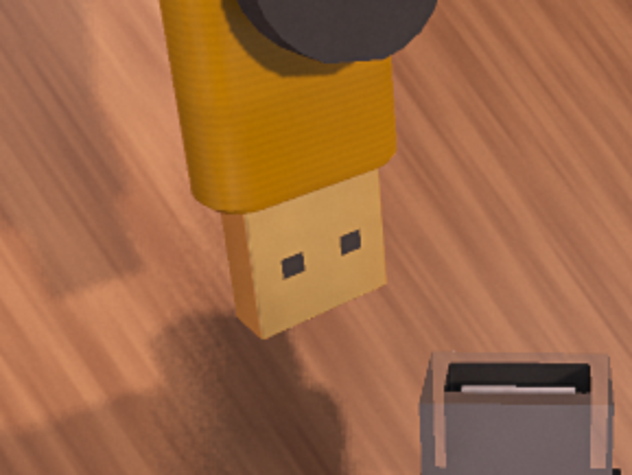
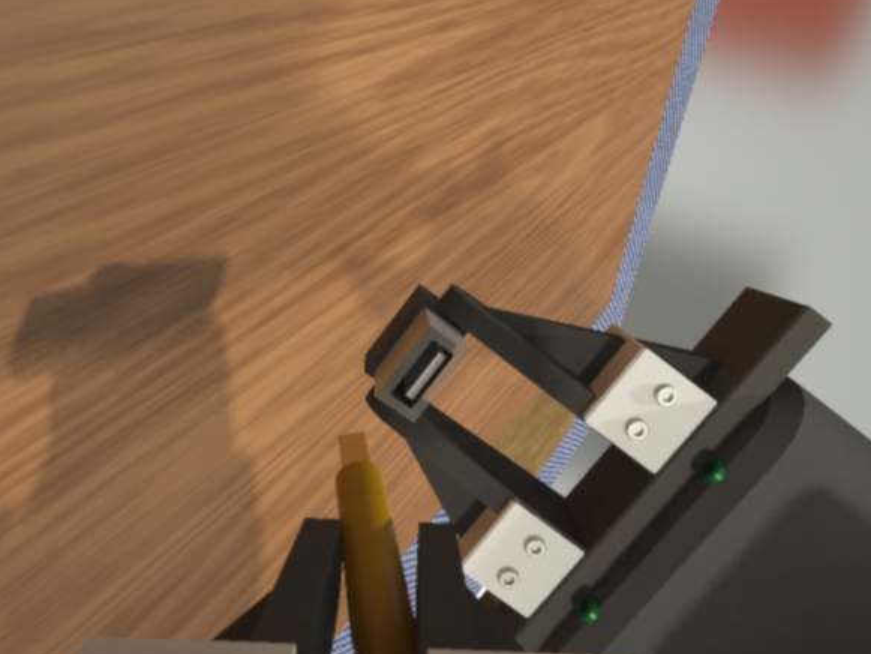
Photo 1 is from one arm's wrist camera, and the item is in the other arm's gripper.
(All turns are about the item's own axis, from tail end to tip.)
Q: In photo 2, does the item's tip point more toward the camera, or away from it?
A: Away

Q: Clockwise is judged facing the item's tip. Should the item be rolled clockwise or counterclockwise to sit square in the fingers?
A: Counterclockwise

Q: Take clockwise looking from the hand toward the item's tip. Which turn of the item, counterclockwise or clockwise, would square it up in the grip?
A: Clockwise

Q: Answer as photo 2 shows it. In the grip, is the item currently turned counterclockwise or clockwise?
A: Counterclockwise

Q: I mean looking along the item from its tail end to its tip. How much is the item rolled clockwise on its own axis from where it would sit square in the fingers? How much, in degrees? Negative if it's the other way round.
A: -9
